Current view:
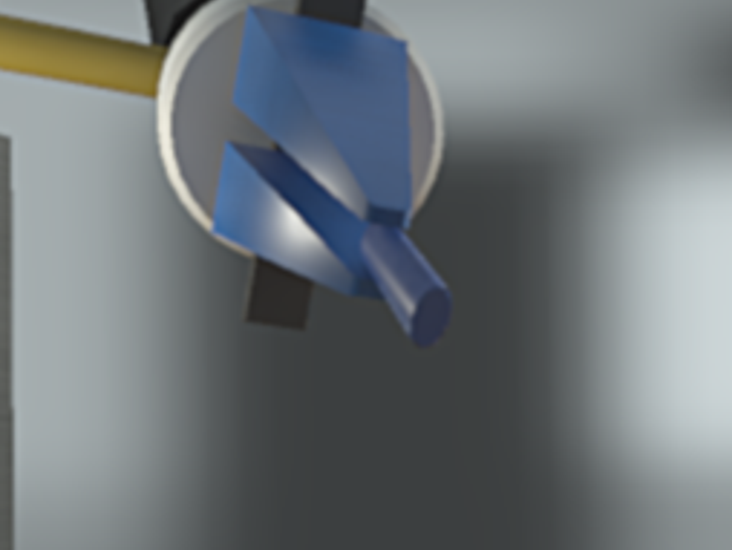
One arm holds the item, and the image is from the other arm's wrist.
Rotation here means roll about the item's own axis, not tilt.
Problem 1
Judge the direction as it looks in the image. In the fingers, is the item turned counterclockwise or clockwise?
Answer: clockwise
